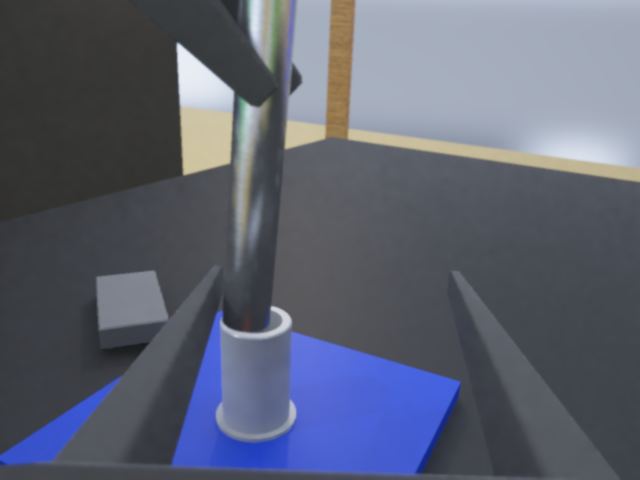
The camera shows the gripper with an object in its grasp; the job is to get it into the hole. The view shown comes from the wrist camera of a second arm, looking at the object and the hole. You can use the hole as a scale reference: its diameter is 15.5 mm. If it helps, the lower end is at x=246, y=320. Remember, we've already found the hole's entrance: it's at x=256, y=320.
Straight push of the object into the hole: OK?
Not yet. Tilt the object's top 4 degrees to the left, pivoting on its lower end. Move the object 2.7 mm to the right and 21.1 mm away from the viewer. Then push it straight in.
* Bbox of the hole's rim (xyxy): [229, 308, 282, 333]
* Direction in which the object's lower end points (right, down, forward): [-0.11, 0.92, 0.37]
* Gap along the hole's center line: 11.4 mm
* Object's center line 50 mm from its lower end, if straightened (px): x=244, y=116
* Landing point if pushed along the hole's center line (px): x=246, y=359
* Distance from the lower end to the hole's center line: 21.3 mm
